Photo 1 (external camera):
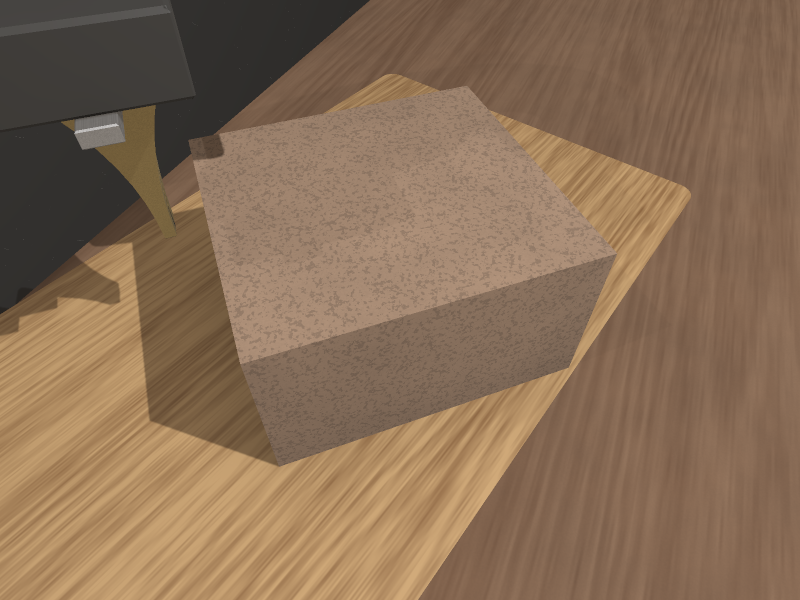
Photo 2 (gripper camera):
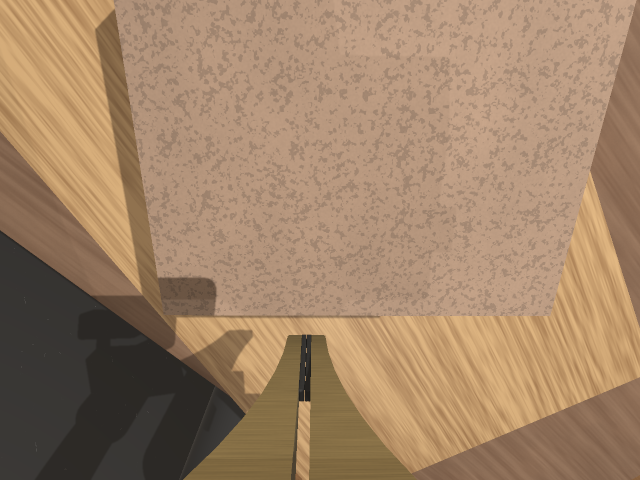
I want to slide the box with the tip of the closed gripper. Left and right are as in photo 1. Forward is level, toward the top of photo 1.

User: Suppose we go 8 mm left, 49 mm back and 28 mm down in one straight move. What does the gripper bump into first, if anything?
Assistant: Nothing
